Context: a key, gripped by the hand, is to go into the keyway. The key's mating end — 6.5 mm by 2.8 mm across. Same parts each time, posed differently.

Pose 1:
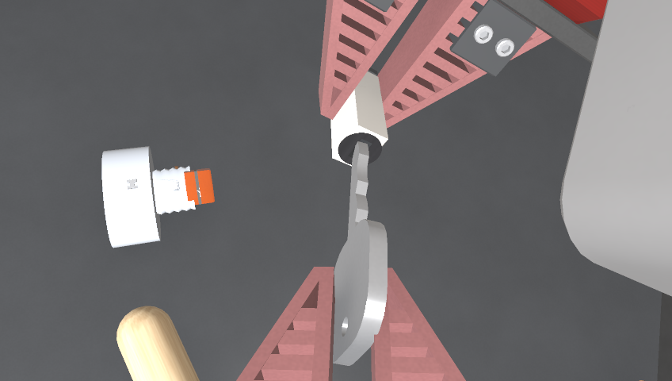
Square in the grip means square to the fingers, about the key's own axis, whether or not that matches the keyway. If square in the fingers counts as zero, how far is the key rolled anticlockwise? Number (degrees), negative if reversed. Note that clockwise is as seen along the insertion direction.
-19
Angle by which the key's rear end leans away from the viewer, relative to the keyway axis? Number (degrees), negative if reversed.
4
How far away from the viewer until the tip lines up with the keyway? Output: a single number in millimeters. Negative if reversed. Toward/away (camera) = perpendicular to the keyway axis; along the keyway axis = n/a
4.1
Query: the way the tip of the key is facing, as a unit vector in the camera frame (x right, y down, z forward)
[0.06, -0.78, 0.63]

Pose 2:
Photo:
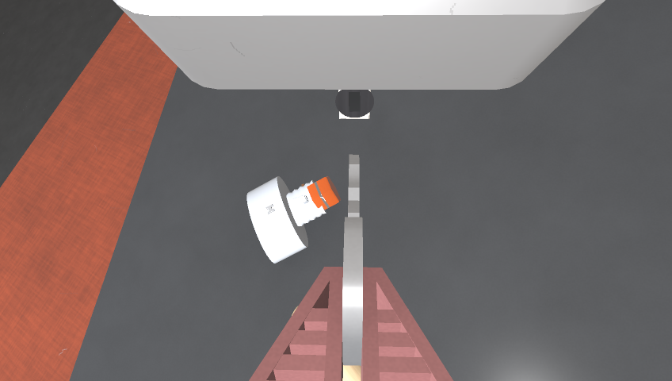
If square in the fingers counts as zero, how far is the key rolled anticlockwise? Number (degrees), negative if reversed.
0
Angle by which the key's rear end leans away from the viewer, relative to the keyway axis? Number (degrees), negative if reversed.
0
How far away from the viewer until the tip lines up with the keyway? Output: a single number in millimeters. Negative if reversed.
0.0
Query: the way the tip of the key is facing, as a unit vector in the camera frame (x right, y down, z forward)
[0.03, -0.70, 0.72]

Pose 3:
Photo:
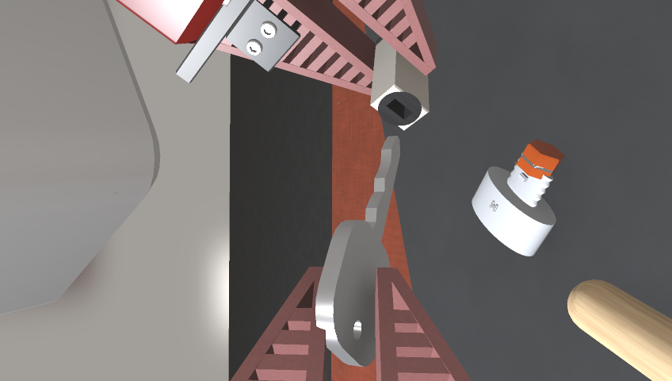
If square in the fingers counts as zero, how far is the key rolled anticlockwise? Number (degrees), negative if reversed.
21
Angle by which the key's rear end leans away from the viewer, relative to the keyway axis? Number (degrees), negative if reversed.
7
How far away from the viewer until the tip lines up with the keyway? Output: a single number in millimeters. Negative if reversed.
2.1
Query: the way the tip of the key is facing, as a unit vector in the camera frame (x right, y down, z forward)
[0.24, -0.81, 0.54]

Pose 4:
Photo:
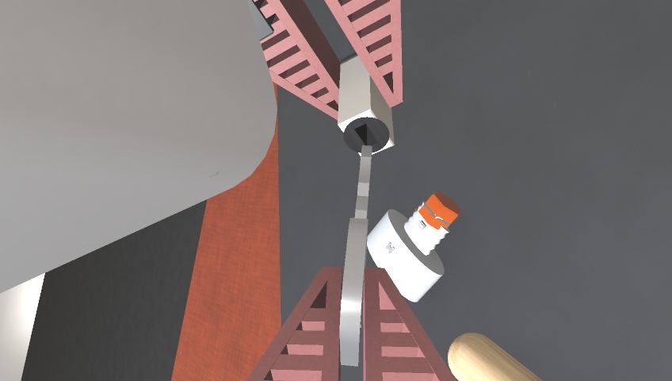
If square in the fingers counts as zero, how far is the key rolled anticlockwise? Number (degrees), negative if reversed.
0
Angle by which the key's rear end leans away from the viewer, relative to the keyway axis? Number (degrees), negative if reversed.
5
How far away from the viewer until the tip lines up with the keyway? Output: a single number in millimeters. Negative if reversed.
-3.6
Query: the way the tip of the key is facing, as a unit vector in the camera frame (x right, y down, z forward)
[0.10, -0.75, 0.65]
